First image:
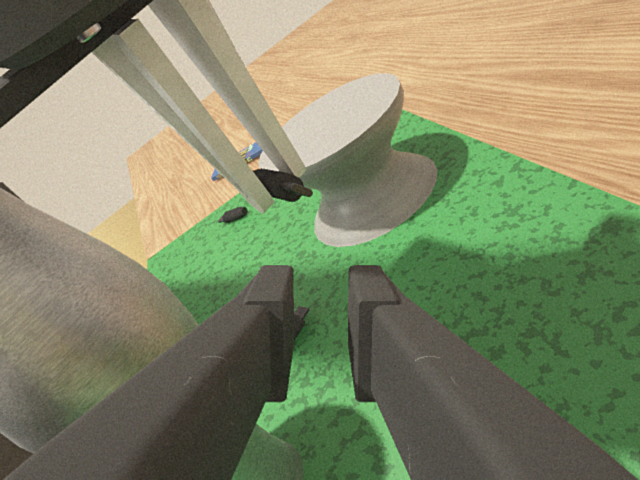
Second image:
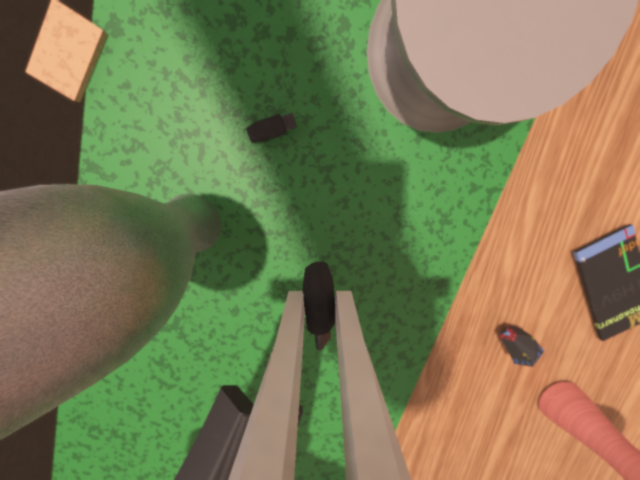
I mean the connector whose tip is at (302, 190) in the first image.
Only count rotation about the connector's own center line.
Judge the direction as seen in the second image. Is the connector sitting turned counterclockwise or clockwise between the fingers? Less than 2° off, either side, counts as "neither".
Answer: clockwise
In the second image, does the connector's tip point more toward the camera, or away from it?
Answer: away
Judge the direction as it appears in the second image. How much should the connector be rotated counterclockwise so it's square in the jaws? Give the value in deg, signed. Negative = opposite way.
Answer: +28
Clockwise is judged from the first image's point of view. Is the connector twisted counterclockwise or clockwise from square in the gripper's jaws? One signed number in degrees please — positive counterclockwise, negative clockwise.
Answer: +28
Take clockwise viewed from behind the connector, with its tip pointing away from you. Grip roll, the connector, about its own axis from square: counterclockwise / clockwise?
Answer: clockwise
